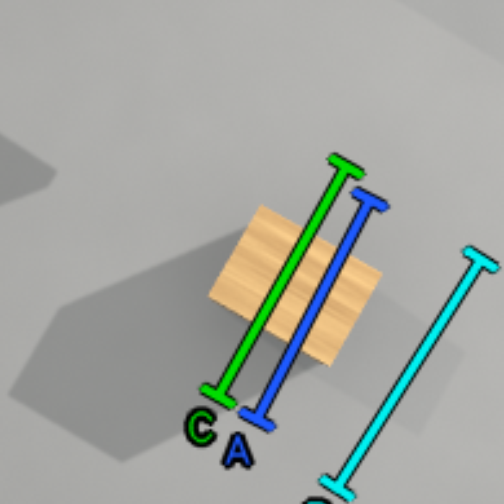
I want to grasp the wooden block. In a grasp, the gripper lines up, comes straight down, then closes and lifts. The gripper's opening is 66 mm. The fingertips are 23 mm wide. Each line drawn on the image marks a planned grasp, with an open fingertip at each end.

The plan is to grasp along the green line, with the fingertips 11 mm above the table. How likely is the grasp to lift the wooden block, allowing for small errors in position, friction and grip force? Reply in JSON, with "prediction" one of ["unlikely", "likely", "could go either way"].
{"prediction": "likely"}
